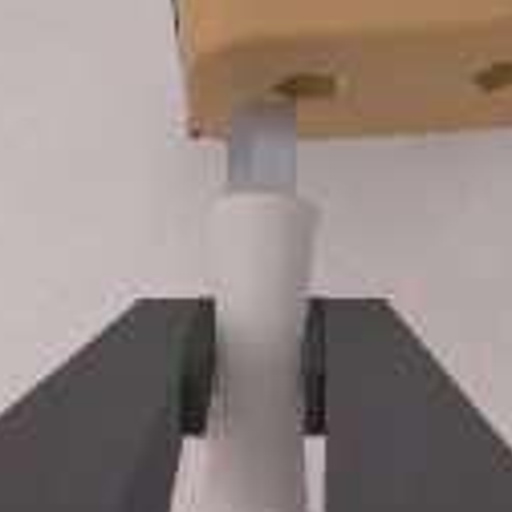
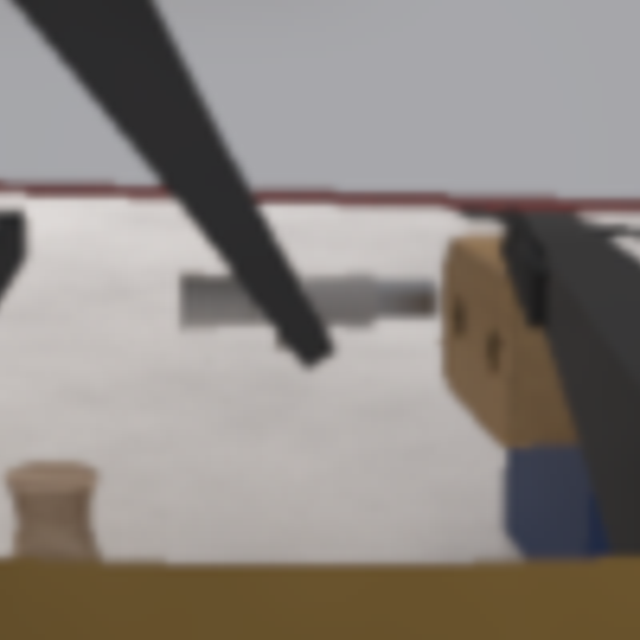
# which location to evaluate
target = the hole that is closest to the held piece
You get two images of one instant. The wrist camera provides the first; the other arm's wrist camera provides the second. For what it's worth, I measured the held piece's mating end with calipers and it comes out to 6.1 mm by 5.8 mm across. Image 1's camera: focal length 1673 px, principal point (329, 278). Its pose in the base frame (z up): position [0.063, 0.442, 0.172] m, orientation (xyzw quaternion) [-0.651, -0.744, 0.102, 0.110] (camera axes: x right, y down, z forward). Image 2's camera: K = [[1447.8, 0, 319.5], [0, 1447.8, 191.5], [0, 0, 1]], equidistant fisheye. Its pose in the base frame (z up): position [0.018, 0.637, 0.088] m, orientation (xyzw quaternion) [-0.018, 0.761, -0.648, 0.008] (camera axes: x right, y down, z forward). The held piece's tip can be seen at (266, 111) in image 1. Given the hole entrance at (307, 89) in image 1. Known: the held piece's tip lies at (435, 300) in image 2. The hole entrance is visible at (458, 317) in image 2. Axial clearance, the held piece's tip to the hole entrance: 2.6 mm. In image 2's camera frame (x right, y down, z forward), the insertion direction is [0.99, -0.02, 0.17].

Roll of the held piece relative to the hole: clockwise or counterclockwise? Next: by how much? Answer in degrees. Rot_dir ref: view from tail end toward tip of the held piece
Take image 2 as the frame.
Hard to tell from this view: probably between 12° clockwise and 19° counterclockwise. A closer look or another angle would help.

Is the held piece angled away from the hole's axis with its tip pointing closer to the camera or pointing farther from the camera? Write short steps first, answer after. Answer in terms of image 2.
If it were straight, the held piece would be seen about 76° from end-on
It's seen about 81° from end-on
Its tail end leans 81 - 76 = 5° farther from the camera, so its tip points closer to the camera
Answer: Closer

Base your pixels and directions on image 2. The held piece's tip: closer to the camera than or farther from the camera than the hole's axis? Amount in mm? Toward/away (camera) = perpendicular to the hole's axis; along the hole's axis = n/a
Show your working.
Image 2: tip at (435, 300), hole at (458, 317)
Image 1: tip at (266, 111), hole at (307, 89)
Let g be the gap along the axis, d the offset away from image 2's camera, and s the offset downward in image 2
s ≈ -2.6 mm
In image 2 it looks 3.3 mm out along the axis: 0.97 g + 0.26 d = 3.3
In image 1 it looks -3.6 mm across the axis (right is positive): -0.98 d + 0.2 s = -3.6
Solving: g = 2.6 mm, d = 3.1 mm
Answer: Farther, 3.1 mm
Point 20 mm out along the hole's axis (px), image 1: (325, 308)
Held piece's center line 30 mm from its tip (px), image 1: (256, 455)
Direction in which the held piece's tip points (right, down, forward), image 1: [0.02, -0.95, 0.30]
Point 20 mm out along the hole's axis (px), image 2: (320, 322)
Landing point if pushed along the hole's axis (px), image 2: (452, 299)
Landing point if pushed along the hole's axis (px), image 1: (264, 84)
